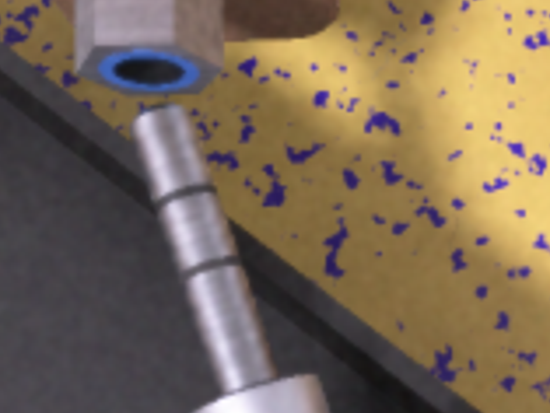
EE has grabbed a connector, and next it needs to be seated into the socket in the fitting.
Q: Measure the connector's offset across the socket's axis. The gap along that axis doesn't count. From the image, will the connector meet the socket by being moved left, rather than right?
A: Yes

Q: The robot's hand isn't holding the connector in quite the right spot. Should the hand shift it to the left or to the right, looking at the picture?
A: It should shift it to the left.

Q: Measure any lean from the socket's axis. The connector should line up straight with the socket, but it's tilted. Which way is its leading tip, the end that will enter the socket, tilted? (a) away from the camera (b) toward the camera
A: a

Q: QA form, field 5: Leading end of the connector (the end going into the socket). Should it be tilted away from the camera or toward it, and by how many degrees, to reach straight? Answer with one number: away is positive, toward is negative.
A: -3°

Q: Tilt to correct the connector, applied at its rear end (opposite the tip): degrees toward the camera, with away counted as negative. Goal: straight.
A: -3°

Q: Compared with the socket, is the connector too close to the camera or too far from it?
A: Too far

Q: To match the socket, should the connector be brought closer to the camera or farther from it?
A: Closer

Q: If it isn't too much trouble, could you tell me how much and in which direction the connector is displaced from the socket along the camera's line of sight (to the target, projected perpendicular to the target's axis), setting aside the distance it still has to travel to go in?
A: 3.2 mm away from the camera

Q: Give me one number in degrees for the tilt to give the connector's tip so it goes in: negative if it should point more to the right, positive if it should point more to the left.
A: -17°
